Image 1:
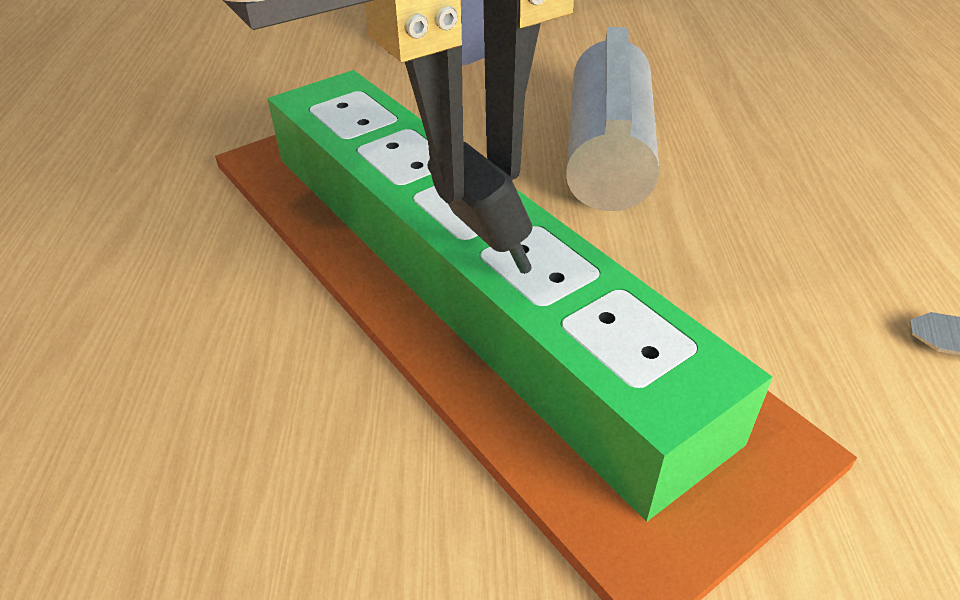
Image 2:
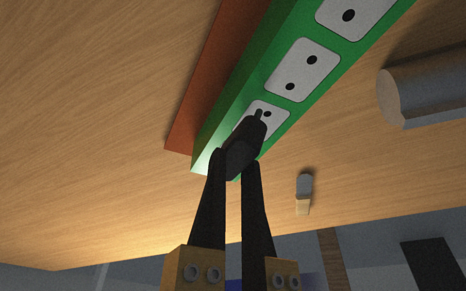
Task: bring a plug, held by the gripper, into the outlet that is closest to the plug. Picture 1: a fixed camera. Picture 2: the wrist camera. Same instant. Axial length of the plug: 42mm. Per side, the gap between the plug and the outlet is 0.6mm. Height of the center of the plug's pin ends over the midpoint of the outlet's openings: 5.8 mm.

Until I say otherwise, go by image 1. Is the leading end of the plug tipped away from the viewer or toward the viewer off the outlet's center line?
away

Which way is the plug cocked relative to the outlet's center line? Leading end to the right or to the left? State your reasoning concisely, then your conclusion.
Leading end at (510, 255)
30 mm back along its center line: (479, 196)
If it were straight, that would be at (511, 181)
The difference has a component of 31.0 px to the left
At about 3.19 px/mm, that's 31.0 / 3.19 = 9.7 mm
Its back end leans asin(9.7 / 30) = 19° that way, so its leading end points to the right
Answer: right

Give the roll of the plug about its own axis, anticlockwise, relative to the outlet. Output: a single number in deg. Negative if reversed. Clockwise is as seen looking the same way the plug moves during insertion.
-4

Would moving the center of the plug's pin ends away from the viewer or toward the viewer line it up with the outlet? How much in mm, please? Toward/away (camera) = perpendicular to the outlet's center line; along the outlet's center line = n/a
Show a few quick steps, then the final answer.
Image 1: leading end at (510, 255), outlet at (538, 263)
Image 2: leading end at (251, 120), outlet at (260, 122)
Let g be the gap along the axis, d the offset away from image 1's camera, and s the offset to the right in image 1
s ≈ -10.0 mm
In image 1 it looks 2.2 mm out along the axis: 0.76 g + 0.65 d + 0.02 s = 2.2
In image 2 it looks -5.6 mm across the axis (right is positive): 0.97 d + 0.25 s = -5.6
Solving: g = 5.9 mm, d = -3.2 mm
Answer: away, 3.2 mm

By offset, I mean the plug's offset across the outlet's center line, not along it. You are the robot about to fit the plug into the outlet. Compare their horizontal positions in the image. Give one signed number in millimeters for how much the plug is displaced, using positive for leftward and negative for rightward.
+10.0 mm

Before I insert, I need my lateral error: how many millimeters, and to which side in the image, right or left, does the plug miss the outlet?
10.0 mm, left
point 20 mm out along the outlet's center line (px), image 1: (541, 217)
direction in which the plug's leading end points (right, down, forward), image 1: [0.35, 0.57, 0.75]
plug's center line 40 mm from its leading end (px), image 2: (233, 160)
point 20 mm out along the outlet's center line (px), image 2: (262, 145)
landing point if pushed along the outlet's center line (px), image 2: (250, 114)
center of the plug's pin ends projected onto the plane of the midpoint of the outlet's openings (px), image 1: (509, 268)
